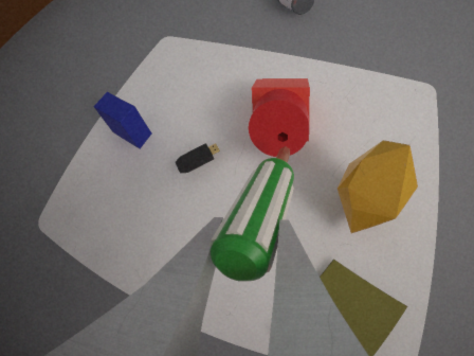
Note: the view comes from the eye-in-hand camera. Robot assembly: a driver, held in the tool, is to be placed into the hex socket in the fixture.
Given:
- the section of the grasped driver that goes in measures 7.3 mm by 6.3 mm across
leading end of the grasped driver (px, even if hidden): (285, 151)
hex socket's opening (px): (282, 137)
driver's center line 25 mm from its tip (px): (278, 167)
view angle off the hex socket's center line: 23°
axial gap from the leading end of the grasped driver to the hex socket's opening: 18.1 mm
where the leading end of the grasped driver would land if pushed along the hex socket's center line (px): (286, 139)

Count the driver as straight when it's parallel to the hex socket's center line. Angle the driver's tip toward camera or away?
toward

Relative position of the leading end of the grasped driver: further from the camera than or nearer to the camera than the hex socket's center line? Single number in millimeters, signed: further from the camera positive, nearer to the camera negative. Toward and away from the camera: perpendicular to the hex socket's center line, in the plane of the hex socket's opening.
1.8

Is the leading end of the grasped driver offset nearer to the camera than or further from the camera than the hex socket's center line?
further

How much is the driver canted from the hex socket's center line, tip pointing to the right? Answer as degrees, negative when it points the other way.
7

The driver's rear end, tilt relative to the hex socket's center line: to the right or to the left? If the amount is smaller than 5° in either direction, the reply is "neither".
left
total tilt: 8°
